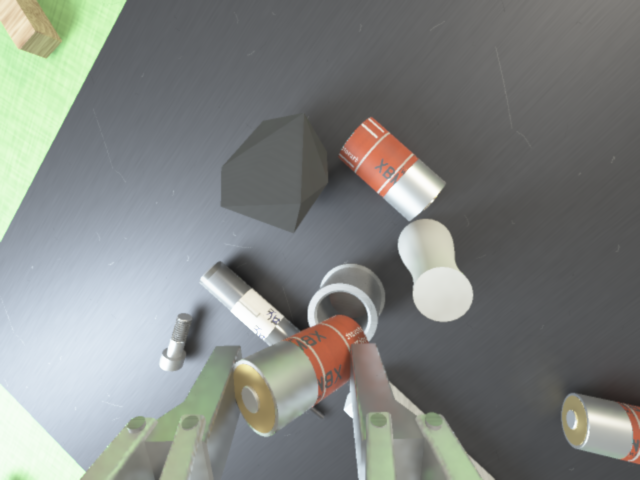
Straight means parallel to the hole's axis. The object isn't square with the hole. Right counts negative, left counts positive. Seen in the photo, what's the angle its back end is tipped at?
27°
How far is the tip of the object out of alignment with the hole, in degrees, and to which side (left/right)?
27 degrees, right
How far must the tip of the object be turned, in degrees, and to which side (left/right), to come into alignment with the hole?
27 degrees, left
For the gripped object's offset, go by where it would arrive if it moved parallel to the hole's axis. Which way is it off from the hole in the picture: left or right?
Right
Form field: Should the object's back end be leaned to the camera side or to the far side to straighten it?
The back end should be leaned 12° to the camera side.
